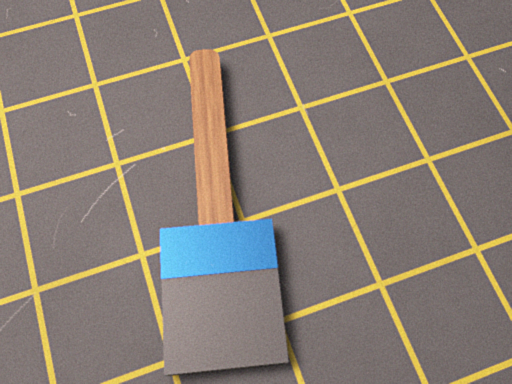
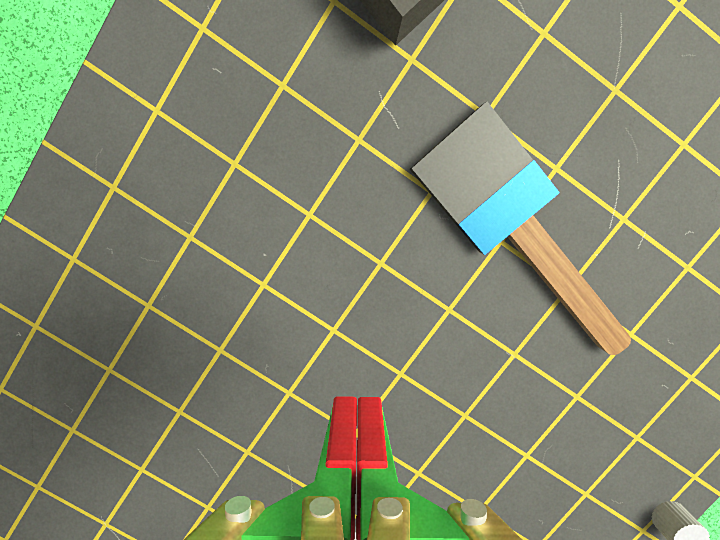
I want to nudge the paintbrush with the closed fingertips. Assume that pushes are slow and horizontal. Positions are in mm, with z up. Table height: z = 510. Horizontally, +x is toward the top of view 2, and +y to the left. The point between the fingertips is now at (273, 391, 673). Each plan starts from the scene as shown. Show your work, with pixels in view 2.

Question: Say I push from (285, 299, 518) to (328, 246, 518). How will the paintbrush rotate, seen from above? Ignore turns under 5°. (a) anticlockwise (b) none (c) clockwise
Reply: Center of mass: (515, 220)
Path: (500, 274) to (589, 207)
Looking along the push, its line passes 22 mm right of the center of mass.
Pushing on the right turns it counterclockwise.
Answer: a

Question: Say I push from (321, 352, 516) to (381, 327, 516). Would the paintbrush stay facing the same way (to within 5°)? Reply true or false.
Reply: Center of mass: (515, 220)
Path: (420, 218) to (464, 120)
Looking along the push, its line passes 56 mm left of the center of mass.
Pushing on the left turns it clockwise.
Answer: false

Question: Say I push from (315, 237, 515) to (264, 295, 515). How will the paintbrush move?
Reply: Center of mass: (515, 220)
Path: (598, 227) to (503, 304)
Looking along the push, its line passes 39 mm left of the center of mass.
Pushing on the left turns it clockwise.
Answer: It slides, and turns clockwise by about 35° (seen from above).
